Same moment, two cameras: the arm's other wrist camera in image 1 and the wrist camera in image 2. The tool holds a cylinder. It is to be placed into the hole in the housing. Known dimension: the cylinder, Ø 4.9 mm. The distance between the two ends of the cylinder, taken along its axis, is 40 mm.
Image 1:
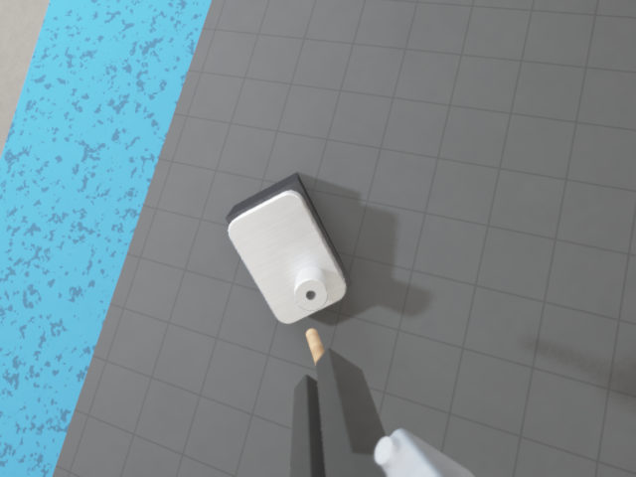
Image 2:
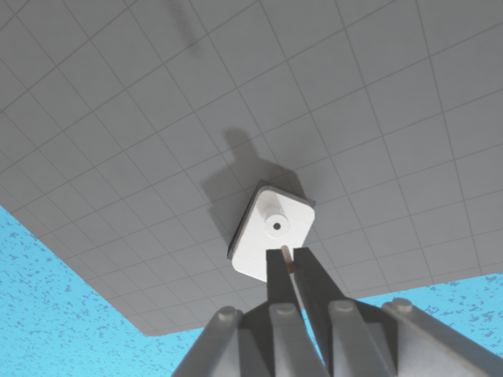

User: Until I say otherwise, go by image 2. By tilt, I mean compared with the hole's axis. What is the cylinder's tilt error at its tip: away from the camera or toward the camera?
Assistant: The tip is off by 11.0° away from the camera.
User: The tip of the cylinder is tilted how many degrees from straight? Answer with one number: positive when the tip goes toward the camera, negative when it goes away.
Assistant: -11.0°
